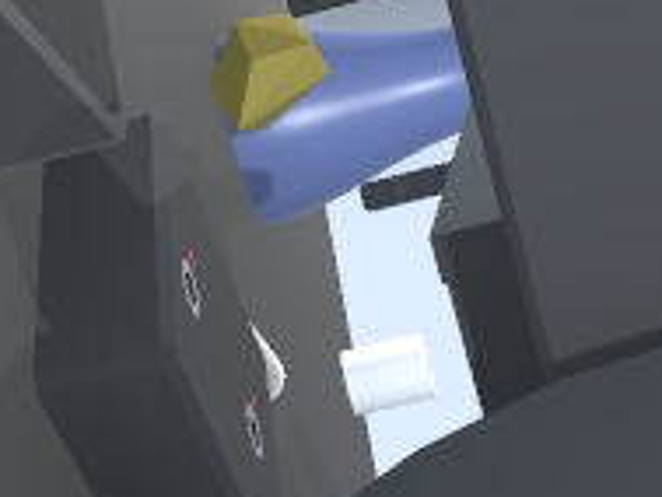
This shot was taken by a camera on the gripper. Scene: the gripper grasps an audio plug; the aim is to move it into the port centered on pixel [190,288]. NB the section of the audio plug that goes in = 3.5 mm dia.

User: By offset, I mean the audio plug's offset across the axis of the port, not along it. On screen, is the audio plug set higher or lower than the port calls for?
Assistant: higher
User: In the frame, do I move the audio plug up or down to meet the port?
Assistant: down
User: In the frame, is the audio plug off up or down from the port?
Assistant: up
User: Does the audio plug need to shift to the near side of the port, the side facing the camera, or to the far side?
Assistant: far
